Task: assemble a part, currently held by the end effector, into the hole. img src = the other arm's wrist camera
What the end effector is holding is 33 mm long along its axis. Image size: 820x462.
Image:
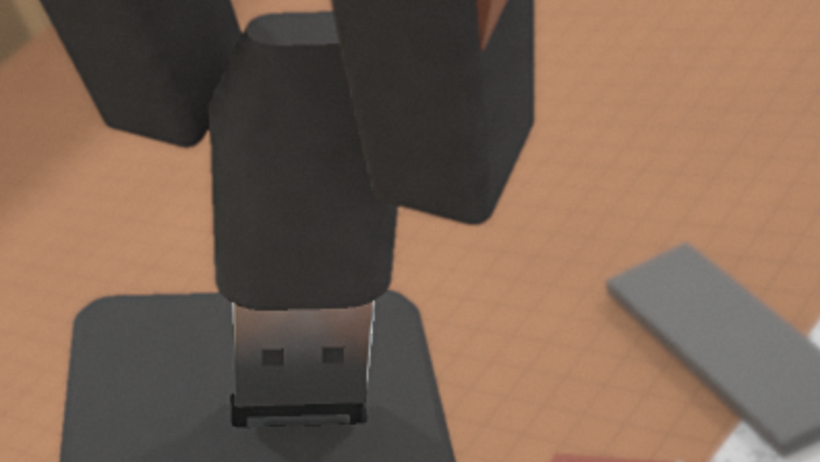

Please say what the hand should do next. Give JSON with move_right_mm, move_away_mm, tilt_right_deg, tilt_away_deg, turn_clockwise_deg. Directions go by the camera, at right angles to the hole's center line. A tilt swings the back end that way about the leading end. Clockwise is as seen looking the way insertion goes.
{"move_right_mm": 0.0, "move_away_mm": 0.1, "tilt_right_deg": 0, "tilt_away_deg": 0, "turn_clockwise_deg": 0}

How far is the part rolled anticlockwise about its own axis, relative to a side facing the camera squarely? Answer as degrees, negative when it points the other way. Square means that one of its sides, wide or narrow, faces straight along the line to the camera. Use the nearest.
5

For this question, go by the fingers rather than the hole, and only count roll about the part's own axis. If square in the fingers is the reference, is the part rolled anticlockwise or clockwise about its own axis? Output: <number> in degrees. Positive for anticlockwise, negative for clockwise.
31
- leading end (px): (299, 391)
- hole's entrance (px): (298, 407)
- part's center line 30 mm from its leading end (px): (308, 71)
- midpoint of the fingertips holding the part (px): (308, 121)
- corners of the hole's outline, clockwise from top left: (229, 392), (362, 388), (368, 423), (231, 427)
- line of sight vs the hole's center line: 50°
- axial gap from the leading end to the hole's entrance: 2 mm
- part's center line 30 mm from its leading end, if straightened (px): (311, 71)
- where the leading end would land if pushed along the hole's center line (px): (298, 408)
